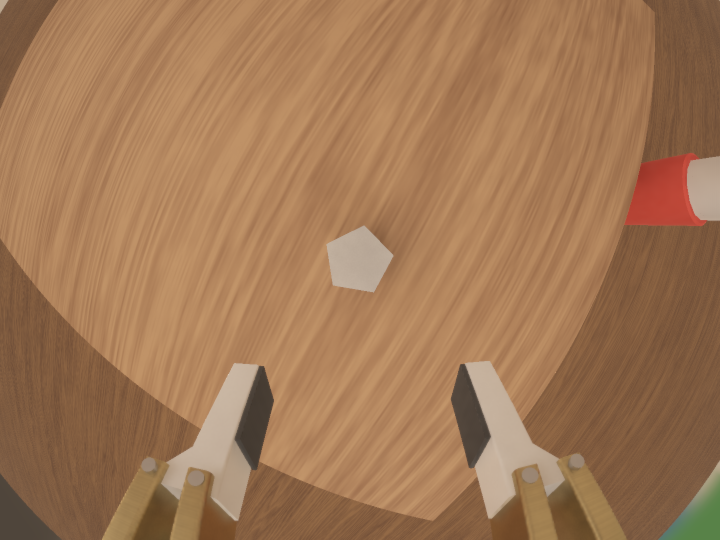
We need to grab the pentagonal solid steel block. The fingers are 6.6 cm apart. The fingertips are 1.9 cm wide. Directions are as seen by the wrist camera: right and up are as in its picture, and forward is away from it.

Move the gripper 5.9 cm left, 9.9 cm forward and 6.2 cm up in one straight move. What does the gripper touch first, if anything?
The pentagonal solid steel block
